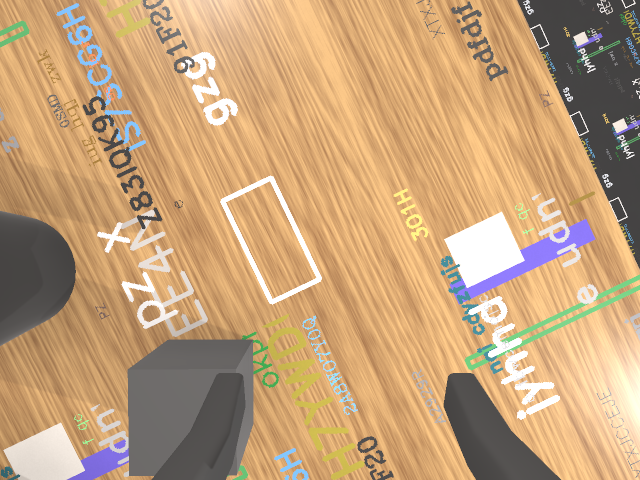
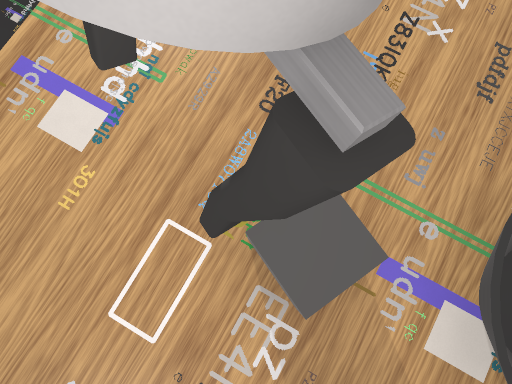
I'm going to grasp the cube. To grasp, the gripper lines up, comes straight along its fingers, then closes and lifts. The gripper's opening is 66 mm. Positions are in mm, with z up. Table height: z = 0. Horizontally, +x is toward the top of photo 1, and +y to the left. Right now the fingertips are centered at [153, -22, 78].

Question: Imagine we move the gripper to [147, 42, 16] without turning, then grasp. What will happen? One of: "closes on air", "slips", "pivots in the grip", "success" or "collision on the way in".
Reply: success

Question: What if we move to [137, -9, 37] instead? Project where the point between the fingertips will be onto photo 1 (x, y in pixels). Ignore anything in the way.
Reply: [309, 389]
